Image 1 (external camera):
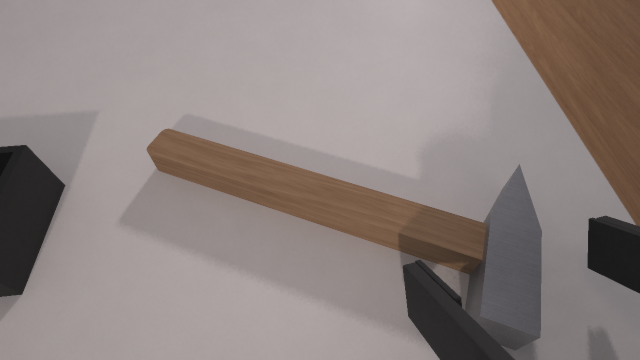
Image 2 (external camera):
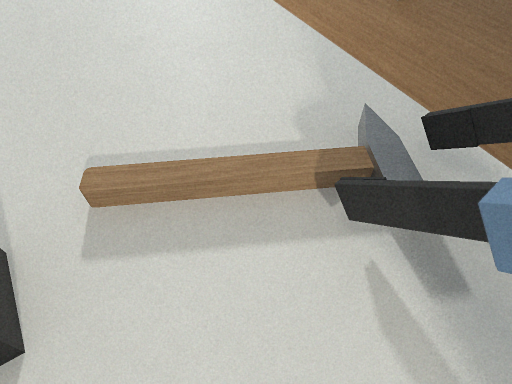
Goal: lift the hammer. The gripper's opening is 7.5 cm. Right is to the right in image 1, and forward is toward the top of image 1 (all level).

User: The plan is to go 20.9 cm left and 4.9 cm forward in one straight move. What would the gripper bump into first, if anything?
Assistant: The hammer
